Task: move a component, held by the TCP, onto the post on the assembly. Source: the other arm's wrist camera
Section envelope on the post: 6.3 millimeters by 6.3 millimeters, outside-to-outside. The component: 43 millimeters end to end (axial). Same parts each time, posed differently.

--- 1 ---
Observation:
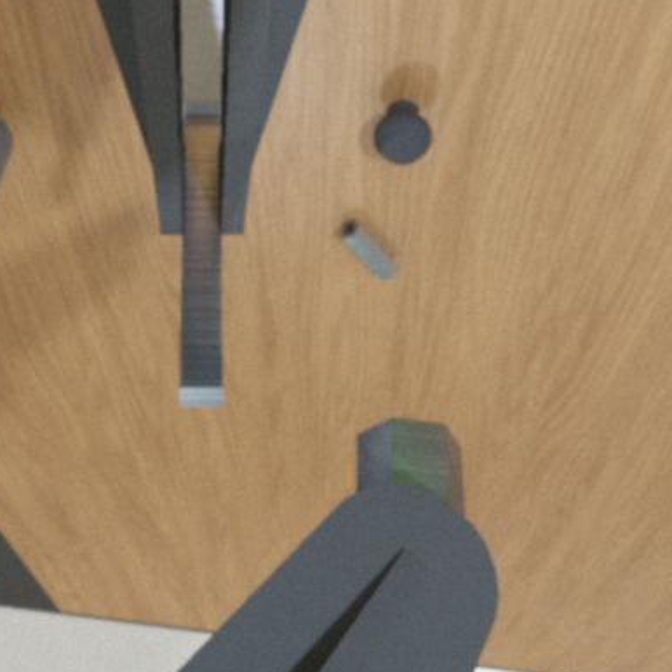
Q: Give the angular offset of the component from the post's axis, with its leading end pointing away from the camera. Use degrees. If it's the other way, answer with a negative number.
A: 3

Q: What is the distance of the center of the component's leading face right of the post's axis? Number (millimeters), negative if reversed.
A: 29

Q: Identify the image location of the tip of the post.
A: (201, 397)

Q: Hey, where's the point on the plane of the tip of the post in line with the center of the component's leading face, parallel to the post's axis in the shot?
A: (401, 392)

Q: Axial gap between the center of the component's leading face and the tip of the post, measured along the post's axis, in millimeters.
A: 7 mm

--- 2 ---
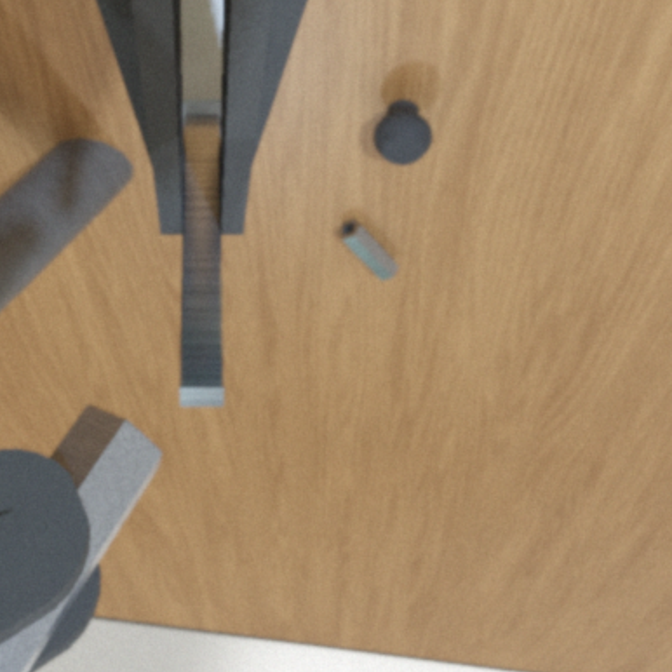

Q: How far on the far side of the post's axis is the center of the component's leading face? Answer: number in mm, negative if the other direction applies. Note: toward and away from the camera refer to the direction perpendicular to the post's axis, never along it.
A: 1

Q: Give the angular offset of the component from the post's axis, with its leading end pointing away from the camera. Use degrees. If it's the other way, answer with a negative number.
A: -3

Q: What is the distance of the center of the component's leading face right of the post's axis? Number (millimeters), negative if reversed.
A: -11

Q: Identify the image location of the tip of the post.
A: (201, 397)

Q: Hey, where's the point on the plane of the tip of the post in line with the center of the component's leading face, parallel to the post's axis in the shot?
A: (126, 397)

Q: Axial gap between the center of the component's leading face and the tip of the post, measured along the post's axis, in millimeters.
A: 6 mm

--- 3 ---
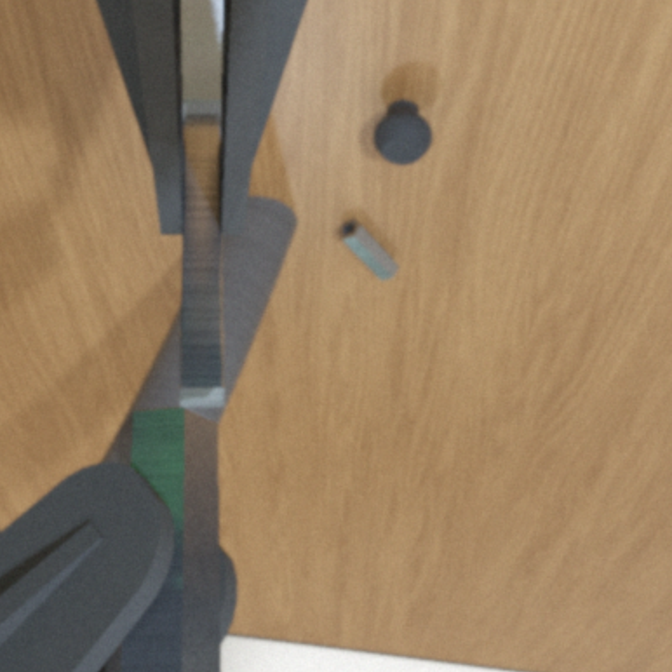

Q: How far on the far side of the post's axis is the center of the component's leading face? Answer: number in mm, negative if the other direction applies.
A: 0

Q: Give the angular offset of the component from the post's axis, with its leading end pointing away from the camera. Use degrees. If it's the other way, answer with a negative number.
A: 0

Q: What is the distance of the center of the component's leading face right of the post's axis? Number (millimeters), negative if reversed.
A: -5

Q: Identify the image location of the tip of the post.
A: (201, 397)

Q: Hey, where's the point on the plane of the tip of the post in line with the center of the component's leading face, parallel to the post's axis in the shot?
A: (169, 398)

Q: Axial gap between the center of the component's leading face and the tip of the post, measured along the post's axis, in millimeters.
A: 4 mm

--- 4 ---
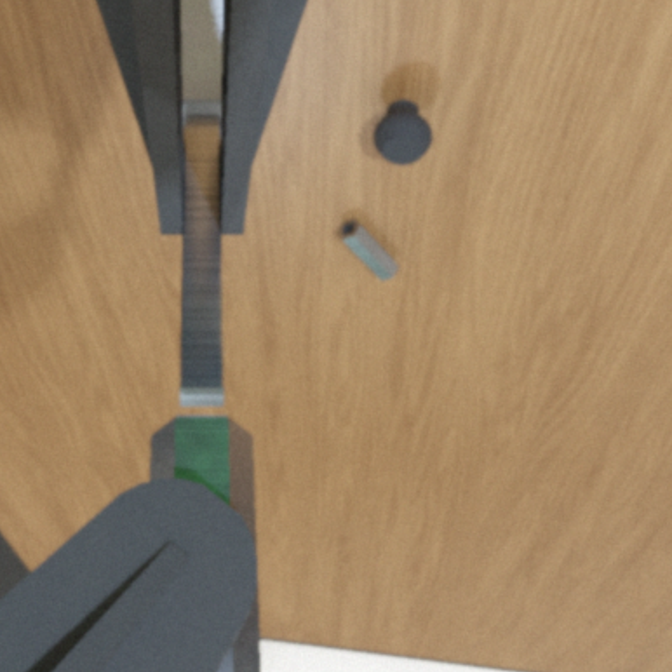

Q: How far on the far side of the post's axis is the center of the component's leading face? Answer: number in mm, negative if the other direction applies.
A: 0

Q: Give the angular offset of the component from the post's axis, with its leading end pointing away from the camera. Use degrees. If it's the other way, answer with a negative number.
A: 0

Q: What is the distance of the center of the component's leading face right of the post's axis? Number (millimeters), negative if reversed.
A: 0

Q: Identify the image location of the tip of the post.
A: (201, 397)

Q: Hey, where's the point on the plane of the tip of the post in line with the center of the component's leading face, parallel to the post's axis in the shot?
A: (201, 397)

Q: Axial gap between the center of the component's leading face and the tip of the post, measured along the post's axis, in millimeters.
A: 6 mm

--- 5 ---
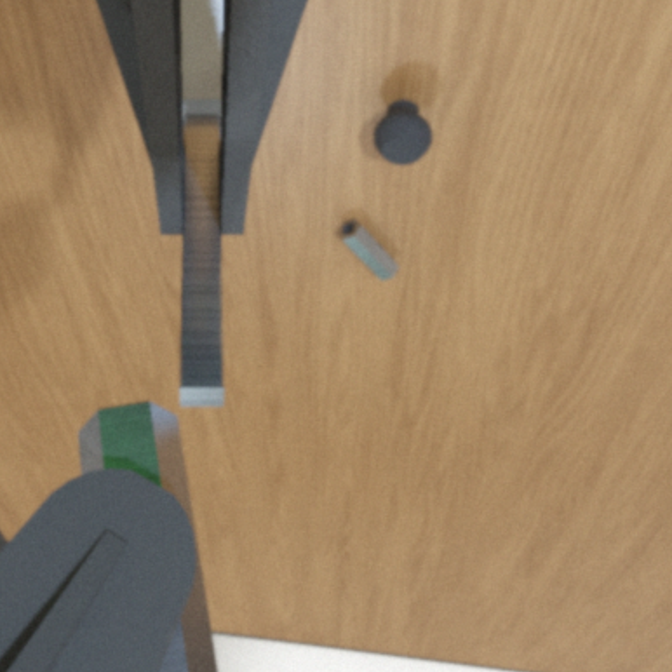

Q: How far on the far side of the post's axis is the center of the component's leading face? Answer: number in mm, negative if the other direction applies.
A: 1

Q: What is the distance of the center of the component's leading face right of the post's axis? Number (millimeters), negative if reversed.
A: -11

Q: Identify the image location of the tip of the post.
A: (201, 397)

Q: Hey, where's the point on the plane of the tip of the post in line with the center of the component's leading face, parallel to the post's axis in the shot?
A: (128, 399)

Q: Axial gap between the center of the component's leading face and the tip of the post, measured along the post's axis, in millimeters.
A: 4 mm

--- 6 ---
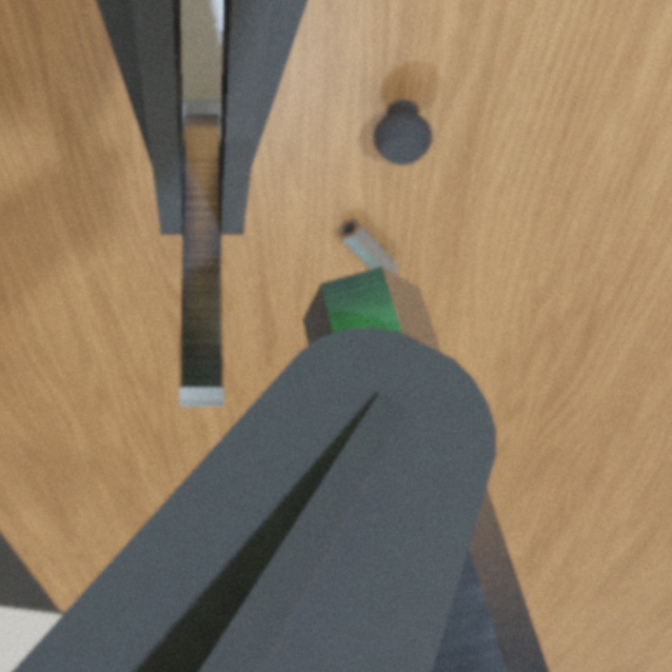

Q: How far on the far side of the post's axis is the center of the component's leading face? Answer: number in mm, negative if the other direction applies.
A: -27

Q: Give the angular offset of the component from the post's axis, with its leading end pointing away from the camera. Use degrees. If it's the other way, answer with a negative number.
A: 3

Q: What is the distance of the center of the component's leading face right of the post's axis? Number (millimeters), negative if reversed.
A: 21

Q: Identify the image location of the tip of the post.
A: (201, 397)

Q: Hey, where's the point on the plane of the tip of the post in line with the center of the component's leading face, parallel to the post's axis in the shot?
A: (358, 292)

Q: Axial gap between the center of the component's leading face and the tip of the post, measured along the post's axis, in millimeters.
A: 1 mm

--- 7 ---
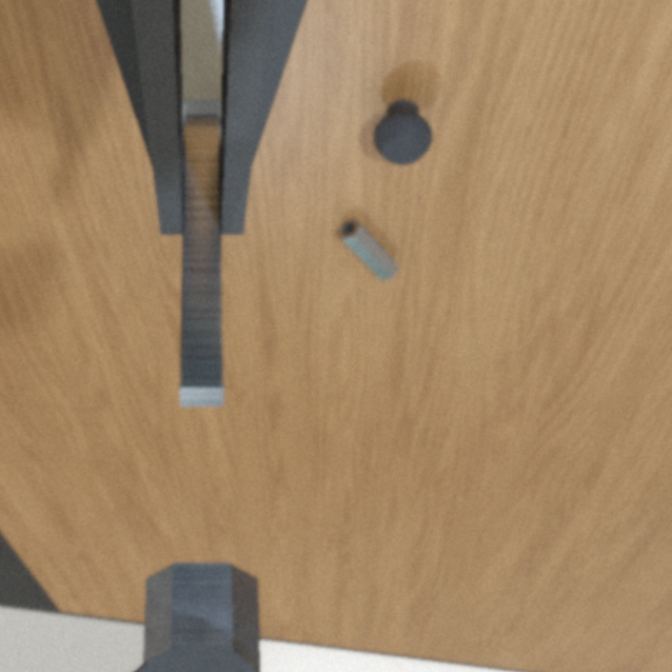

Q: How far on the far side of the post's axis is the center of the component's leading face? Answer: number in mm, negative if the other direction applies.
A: 0

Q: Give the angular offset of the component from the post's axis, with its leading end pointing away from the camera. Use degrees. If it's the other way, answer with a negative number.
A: 0

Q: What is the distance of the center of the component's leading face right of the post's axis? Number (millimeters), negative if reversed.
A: 0

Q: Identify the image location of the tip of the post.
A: (201, 397)

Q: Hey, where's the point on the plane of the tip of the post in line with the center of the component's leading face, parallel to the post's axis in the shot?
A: (201, 396)

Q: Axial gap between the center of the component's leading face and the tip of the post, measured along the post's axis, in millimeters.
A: 25 mm

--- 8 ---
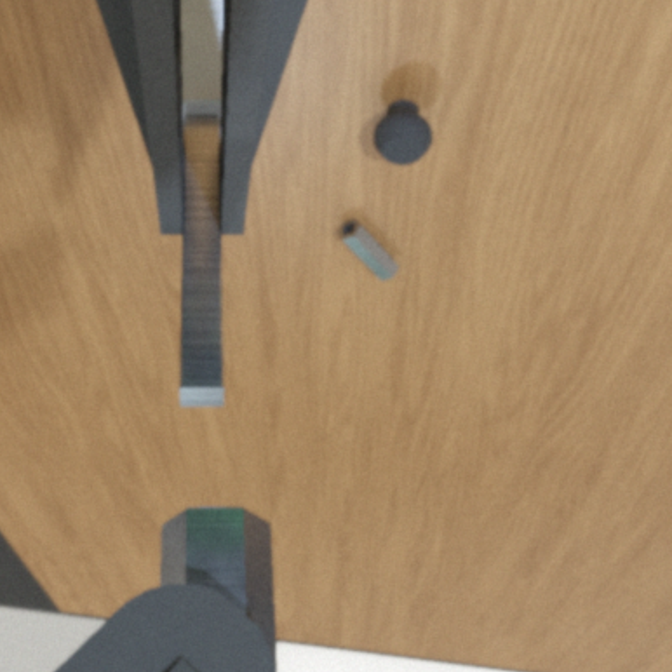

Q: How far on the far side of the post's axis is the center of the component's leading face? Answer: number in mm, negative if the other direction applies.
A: -1

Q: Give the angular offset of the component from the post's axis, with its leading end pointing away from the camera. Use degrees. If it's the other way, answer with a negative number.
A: 0

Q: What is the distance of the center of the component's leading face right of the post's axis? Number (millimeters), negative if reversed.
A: 2

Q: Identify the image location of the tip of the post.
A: (201, 397)

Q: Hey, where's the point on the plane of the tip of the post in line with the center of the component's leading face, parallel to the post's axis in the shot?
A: (214, 393)

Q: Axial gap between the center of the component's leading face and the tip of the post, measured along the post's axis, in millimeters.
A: 18 mm
